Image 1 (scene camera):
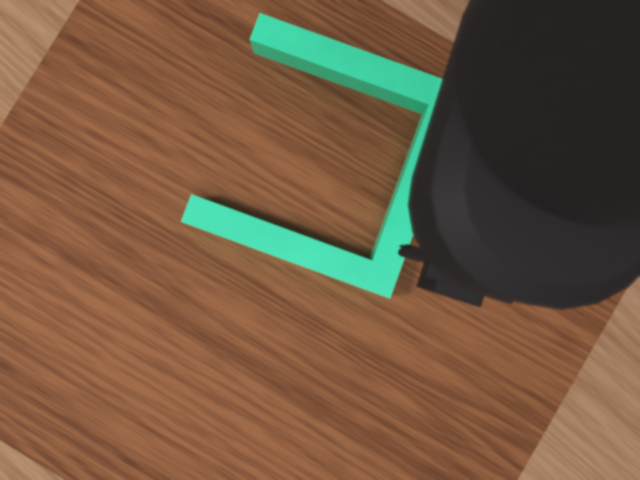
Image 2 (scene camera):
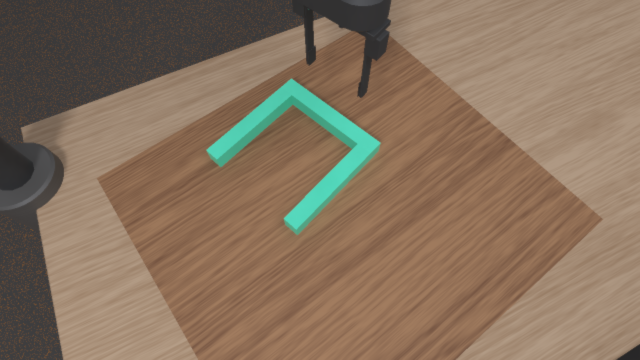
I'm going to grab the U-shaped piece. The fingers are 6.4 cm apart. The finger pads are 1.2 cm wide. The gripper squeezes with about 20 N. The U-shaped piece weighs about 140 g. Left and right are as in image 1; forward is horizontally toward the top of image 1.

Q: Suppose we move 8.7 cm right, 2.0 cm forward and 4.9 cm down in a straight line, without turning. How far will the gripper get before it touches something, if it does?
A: All the way
